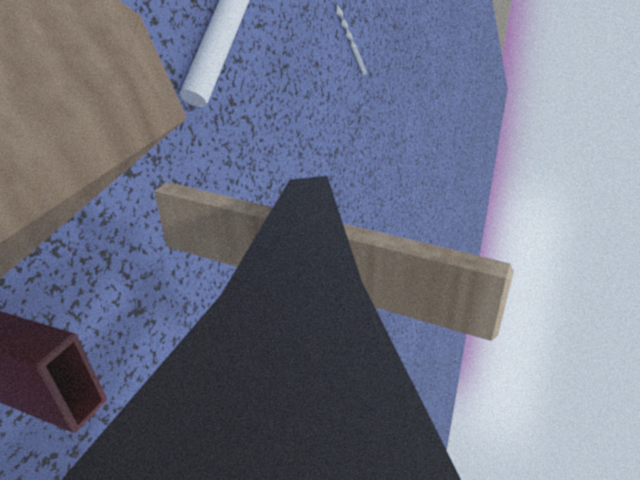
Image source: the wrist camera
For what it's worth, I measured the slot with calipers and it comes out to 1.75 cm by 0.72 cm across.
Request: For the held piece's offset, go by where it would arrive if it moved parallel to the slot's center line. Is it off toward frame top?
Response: Yes
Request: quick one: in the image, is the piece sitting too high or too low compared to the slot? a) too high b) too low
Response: a
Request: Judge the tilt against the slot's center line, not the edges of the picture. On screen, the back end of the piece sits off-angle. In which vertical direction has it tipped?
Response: Down
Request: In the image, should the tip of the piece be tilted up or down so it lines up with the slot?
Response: down
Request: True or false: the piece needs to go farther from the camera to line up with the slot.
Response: False
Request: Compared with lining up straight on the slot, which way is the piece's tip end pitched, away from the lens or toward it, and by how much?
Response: Toward the lens, 5°
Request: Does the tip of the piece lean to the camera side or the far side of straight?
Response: It leans to the camera side, by 5°.
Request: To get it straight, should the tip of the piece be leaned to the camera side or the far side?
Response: Lean it 5° to the far side.
